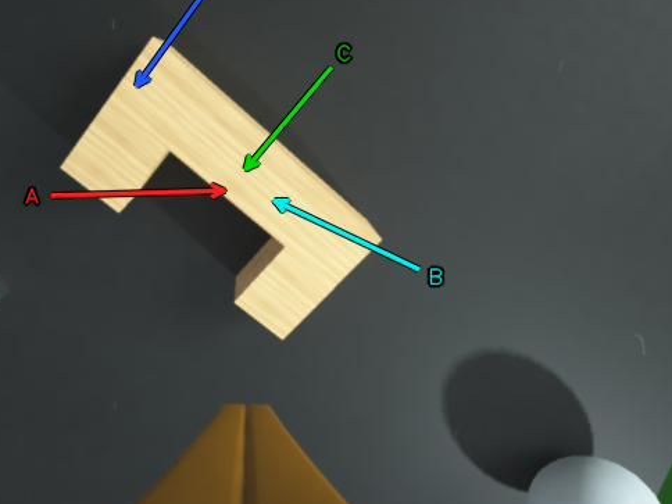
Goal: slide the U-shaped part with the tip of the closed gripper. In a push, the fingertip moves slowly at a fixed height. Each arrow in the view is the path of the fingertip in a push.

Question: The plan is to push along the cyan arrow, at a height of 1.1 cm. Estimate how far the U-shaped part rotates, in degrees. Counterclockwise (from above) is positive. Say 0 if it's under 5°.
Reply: 0

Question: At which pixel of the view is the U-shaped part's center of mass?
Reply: [234, 186]

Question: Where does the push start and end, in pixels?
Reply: From [418, 269] to [275, 201]
